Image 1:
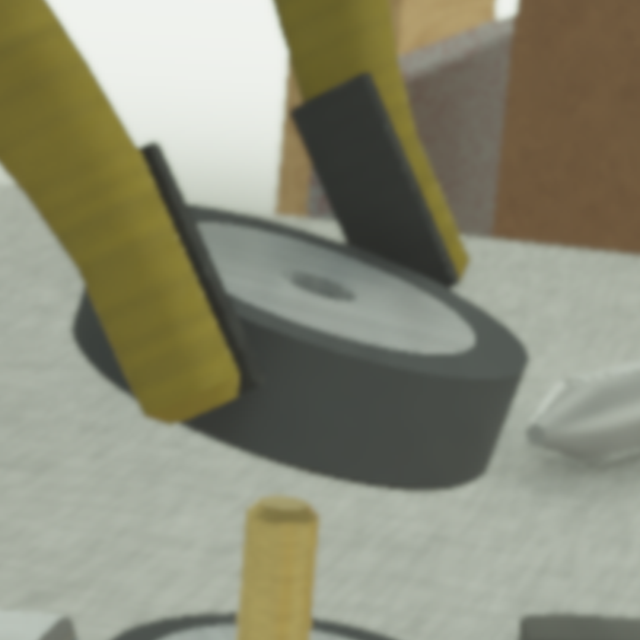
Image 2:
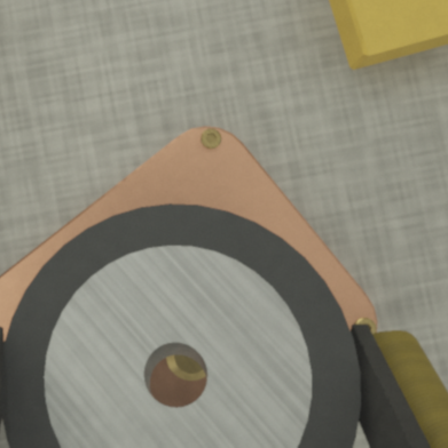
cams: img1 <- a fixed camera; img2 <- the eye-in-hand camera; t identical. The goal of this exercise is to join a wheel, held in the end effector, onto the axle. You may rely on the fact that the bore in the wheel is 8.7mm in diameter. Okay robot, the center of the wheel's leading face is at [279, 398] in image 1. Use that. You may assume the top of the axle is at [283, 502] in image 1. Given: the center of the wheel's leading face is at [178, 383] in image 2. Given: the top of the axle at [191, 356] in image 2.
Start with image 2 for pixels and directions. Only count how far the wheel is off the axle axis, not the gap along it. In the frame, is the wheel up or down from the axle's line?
It's down from the line in the frame.

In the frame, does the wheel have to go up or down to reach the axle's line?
It has to go up in the frame.

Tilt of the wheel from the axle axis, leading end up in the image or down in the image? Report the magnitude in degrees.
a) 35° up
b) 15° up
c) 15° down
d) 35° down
c

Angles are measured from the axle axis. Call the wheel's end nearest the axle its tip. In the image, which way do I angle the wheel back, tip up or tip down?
Tip up

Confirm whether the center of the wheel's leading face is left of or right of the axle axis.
left

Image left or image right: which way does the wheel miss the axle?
Image left

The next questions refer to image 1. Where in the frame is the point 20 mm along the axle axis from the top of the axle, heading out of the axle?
[297, 324]

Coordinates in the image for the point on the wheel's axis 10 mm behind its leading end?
[308, 314]

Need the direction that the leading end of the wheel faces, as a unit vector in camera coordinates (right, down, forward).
[-0.30, 0.88, 0.37]

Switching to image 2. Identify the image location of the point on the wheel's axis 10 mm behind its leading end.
[176, 377]

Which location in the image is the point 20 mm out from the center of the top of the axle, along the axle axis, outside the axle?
[198, 375]

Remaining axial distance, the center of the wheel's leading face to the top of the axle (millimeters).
10.9 mm

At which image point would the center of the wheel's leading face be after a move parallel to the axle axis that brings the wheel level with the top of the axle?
[176, 372]

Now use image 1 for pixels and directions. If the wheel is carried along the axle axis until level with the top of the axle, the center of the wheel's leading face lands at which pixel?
[272, 493]

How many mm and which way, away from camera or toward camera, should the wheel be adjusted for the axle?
3.4 mm toward the camera.
